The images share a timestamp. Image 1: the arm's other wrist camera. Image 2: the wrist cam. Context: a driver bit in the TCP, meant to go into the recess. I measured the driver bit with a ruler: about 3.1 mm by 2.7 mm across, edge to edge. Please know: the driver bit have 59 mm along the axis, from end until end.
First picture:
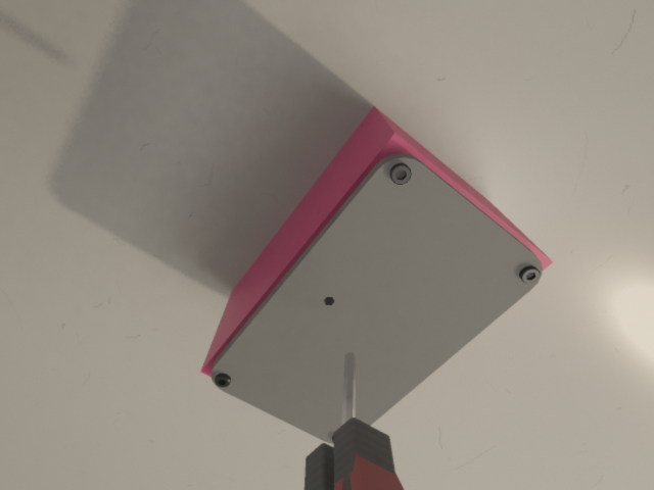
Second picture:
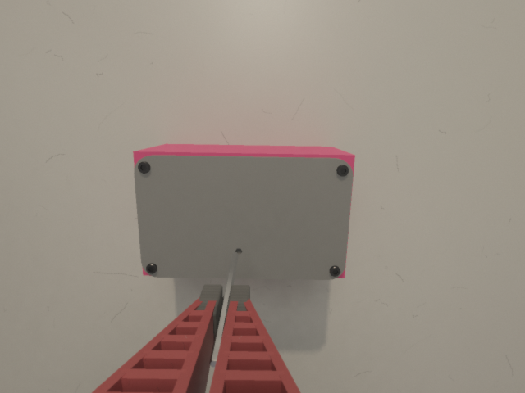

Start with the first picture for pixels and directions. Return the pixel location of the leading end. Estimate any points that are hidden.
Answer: [350, 356]
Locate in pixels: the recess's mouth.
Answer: [329, 301]
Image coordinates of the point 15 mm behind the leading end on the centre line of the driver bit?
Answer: [349, 395]
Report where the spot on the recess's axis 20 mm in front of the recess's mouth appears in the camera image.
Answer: [329, 343]
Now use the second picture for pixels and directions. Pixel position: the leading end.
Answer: [235, 254]
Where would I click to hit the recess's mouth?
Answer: [238, 251]
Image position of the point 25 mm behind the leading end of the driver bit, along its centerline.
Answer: [228, 288]
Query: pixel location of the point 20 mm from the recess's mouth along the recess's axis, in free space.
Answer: [235, 269]
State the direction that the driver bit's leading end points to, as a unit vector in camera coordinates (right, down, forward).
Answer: [0.01, -0.33, 0.94]
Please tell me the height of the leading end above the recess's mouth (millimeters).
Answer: 20.3
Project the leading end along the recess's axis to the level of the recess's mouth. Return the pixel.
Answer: [238, 238]
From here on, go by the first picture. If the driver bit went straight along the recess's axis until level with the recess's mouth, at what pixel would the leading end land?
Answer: [347, 311]
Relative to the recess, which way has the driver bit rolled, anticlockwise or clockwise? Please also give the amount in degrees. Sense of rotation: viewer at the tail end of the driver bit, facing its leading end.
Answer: Unclear from this view: somewhere between 18° clockwise and 13° anticlockwise. I'd look again from closer, or from another side.
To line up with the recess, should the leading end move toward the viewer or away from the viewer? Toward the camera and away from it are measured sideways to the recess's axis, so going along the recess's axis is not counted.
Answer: Toward
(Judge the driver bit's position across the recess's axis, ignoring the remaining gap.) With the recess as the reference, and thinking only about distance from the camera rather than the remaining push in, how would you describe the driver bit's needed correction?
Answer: Closer to the camera
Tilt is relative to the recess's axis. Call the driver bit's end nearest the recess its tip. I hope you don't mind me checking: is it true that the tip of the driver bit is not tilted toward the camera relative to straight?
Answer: Yes
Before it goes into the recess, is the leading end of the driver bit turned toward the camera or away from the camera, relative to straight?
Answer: away
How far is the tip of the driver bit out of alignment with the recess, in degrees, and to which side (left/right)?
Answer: 4 degrees, right
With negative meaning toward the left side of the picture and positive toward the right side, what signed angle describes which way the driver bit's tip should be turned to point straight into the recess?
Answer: -4°
